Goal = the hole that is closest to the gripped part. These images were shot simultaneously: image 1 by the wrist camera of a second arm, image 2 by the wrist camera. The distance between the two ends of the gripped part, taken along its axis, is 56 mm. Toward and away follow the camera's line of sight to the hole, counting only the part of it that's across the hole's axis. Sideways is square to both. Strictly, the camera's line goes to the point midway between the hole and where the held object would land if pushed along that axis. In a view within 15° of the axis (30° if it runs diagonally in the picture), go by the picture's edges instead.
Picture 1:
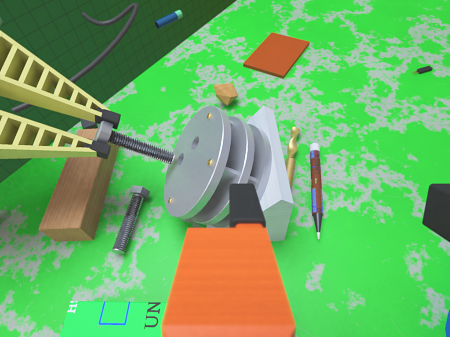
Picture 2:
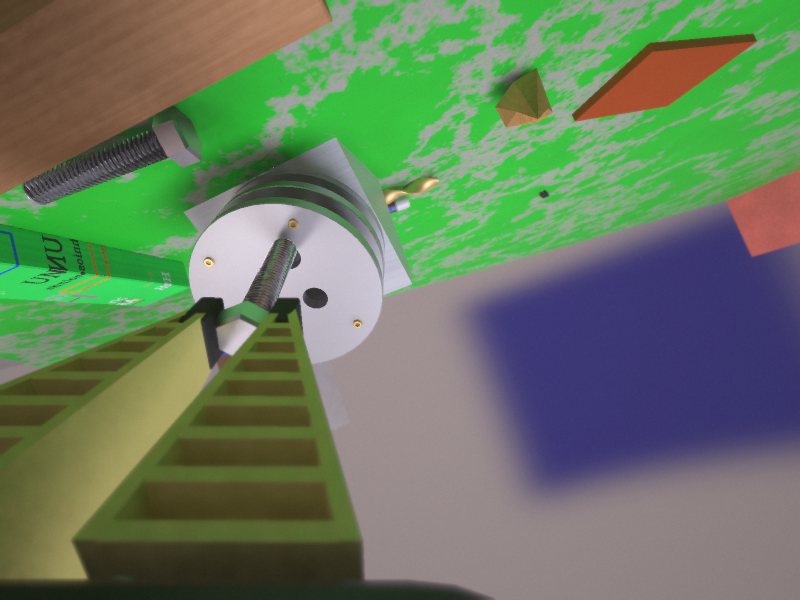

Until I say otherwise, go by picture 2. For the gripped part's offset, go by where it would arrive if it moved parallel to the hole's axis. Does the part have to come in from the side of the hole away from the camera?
No

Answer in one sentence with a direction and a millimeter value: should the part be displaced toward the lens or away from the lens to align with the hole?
It should be displaced 6 mm away from the lens.

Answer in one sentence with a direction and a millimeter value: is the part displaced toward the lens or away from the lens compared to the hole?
It is displaced 6 mm toward the lens.

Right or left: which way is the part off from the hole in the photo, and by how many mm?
Left, 2 mm

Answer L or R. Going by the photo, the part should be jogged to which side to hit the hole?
R
